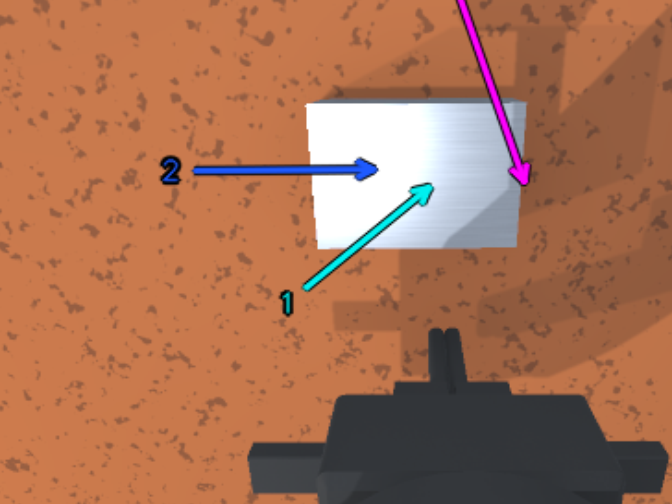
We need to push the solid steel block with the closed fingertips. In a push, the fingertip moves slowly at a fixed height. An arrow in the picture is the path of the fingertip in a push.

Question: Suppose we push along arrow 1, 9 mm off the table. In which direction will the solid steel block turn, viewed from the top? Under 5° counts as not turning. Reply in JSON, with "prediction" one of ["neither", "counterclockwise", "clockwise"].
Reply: {"prediction": "neither"}
